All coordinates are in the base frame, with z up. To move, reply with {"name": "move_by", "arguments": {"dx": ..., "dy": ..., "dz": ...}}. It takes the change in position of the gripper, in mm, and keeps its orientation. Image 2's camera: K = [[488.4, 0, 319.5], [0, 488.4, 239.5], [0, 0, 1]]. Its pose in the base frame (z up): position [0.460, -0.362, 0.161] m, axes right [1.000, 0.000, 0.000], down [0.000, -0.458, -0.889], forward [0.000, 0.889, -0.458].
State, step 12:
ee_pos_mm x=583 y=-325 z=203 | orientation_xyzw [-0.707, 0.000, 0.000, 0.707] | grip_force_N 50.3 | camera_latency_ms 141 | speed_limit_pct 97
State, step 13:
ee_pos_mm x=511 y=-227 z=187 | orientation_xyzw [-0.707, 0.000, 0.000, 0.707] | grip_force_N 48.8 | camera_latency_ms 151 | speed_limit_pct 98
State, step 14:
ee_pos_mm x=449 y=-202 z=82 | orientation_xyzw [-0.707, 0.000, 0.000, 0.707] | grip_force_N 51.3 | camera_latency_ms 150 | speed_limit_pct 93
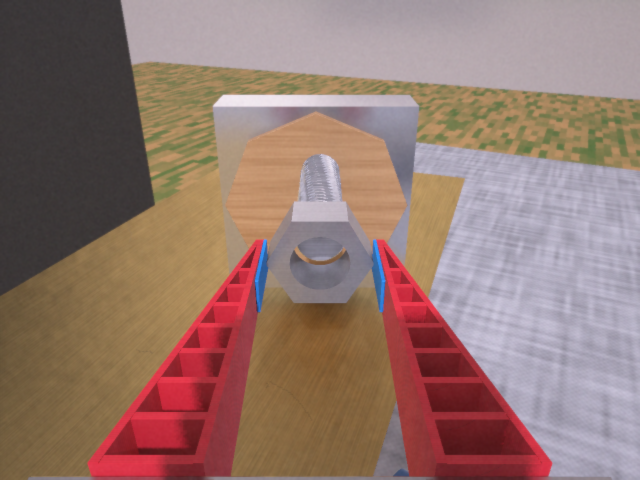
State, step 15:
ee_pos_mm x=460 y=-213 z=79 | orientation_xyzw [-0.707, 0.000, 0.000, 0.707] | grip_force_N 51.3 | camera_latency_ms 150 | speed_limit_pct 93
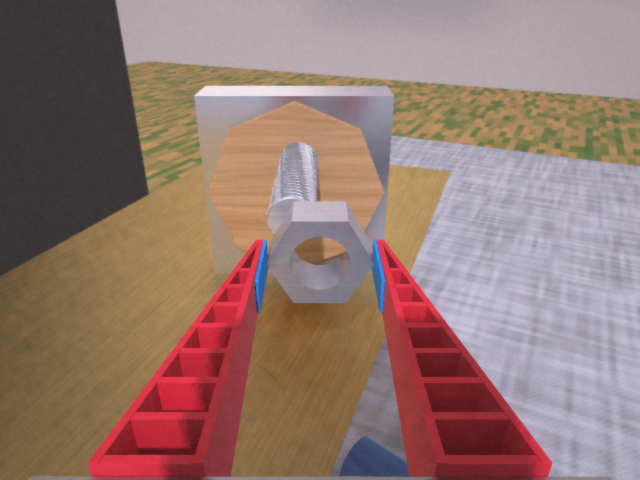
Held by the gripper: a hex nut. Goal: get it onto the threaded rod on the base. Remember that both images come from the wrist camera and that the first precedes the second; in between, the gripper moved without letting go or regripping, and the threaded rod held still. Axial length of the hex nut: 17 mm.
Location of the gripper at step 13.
x=511 y=-227 z=187

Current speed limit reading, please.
93%

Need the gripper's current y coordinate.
-213 mm

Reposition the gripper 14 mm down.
{"name": "move_by", "arguments": {"dx": 0, "dy": 0, "dz": -14}}
